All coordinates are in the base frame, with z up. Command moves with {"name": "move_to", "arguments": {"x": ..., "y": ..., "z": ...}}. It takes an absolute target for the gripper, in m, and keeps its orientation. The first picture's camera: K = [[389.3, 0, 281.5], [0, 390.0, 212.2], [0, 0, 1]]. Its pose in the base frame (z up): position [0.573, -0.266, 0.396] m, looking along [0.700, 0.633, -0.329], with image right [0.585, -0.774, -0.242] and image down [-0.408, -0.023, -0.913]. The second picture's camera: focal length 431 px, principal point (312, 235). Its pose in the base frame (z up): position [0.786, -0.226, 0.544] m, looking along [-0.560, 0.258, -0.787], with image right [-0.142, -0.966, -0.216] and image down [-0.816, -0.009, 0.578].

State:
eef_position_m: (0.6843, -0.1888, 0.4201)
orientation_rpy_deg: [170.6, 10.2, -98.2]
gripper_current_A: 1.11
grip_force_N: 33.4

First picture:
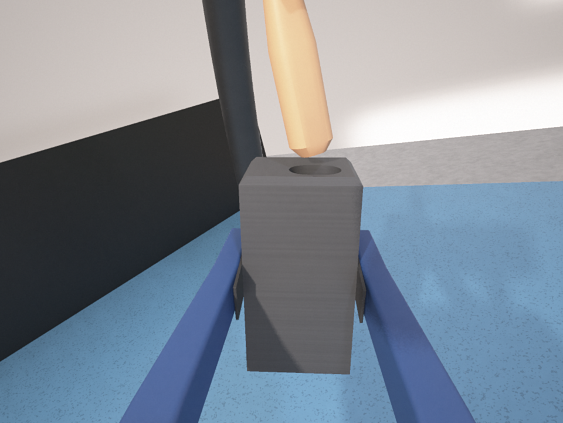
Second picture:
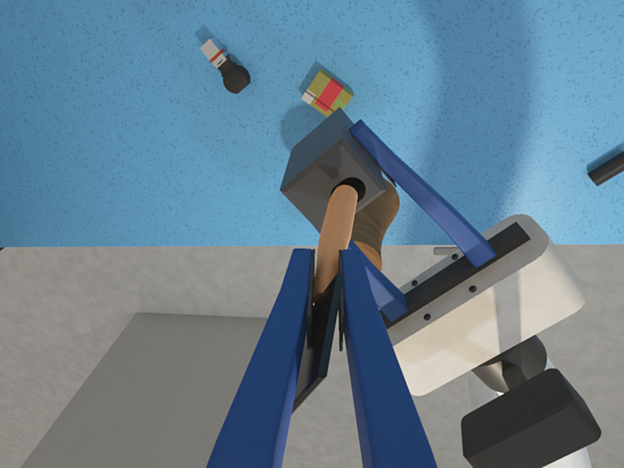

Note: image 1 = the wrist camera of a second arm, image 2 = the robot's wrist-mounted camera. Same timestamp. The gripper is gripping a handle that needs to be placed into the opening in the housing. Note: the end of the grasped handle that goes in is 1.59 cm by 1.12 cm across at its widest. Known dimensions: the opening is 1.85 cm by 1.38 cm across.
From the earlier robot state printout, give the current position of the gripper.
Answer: (0.6843, -0.1888, 0.4201)
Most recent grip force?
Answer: 33.4 N
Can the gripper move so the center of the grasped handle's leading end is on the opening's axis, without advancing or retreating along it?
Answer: {"name": "move_to", "arguments": {"x": 0.6827, "y": -0.1907, "z": 0.4199}}
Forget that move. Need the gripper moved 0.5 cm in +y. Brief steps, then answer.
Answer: Now at (0.6843, -0.1888, 0.4201)
Move by (0.0000, 0.0050, 0.0000)
x: 0.6843 + 0.0000 = 0.6843
y: -0.1888 + 0.0050 = -0.1838
z: 0.4201 + 0.0000 = 0.4201
So: {"name": "move_to", "arguments": {"x": 0.6843, "y": -0.1838, "z": 0.4201}}
